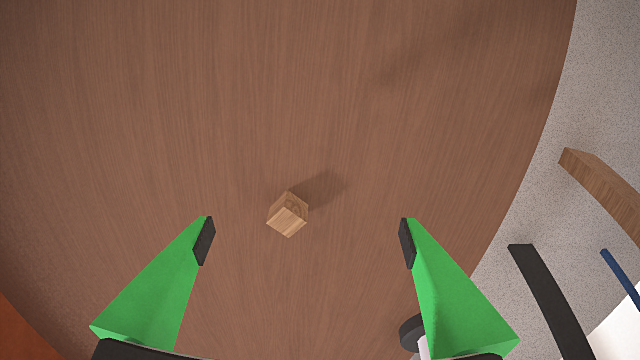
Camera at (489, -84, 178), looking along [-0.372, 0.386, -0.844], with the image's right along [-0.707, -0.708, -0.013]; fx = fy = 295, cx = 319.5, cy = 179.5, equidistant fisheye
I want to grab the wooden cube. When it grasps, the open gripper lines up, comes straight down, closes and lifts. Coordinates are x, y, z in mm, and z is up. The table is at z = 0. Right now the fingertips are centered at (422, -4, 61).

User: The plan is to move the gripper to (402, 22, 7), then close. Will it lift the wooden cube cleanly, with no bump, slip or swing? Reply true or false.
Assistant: true
